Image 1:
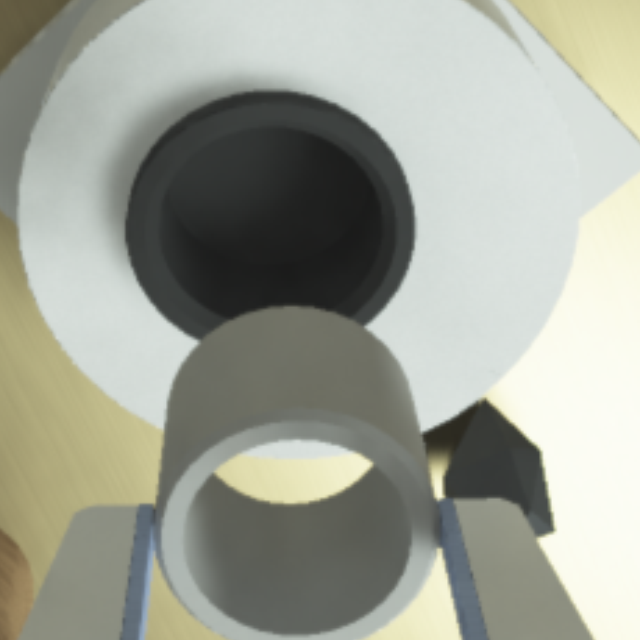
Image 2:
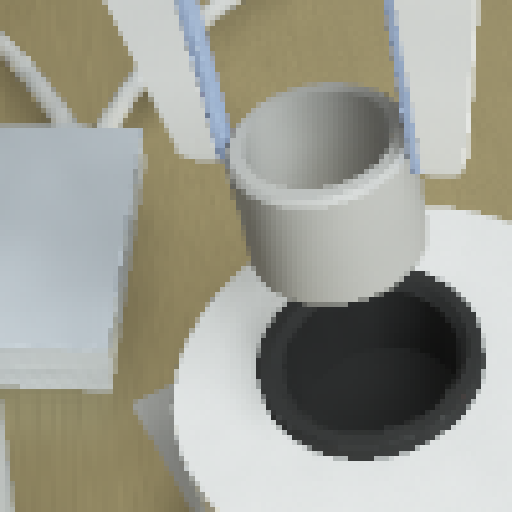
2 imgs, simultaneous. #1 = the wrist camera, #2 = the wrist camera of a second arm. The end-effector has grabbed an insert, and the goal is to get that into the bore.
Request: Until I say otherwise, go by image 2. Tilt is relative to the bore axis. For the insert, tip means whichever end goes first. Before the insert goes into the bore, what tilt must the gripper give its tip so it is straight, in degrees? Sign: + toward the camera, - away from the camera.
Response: -4°

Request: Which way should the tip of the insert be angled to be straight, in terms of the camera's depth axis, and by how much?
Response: Away from the camera, 4°

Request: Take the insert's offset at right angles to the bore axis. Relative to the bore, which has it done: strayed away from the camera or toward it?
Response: toward

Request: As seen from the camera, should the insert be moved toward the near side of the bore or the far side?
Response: far
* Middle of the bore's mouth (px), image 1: (270, 235)
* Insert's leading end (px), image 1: (290, 418)
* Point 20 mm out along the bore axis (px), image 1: (273, 304)
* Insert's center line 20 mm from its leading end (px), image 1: (296, 519)
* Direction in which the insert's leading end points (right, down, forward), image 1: [0.00, -0.27, 0.96]
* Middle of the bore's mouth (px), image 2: (368, 351)
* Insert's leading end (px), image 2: (338, 239)
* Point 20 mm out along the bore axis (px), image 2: (353, 286)
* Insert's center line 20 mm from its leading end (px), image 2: (320, 154)
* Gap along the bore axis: 39.1 mm
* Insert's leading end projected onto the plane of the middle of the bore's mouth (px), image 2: (370, 372)
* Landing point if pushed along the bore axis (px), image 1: (281, 263)
